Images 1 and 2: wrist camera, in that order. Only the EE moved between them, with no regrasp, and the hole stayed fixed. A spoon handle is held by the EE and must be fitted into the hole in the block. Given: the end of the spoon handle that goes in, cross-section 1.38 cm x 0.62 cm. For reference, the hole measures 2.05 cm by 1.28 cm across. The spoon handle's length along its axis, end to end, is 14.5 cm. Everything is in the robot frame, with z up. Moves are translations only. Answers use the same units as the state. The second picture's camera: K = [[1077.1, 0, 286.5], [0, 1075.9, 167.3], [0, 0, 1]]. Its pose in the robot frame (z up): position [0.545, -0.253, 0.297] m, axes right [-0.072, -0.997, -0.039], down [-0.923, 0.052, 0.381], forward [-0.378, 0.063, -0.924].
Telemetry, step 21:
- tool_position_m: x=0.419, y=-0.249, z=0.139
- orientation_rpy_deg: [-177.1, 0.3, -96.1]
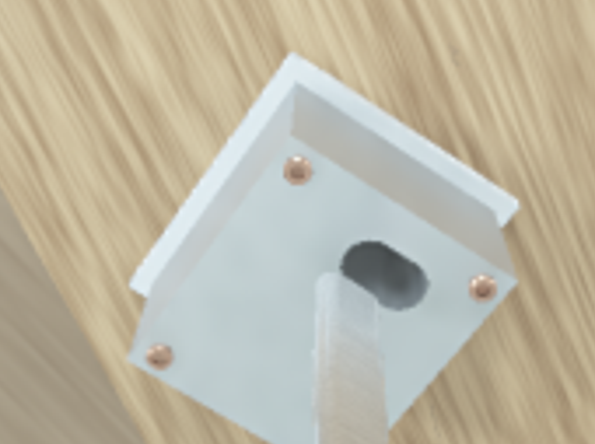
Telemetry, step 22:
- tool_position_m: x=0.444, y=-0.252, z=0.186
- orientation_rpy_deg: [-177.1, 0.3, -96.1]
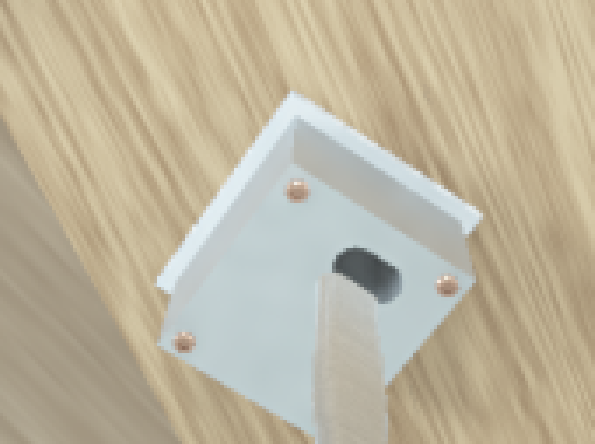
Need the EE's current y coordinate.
-0.252

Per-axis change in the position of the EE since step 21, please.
x=0.025, y=-0.003, z=0.047
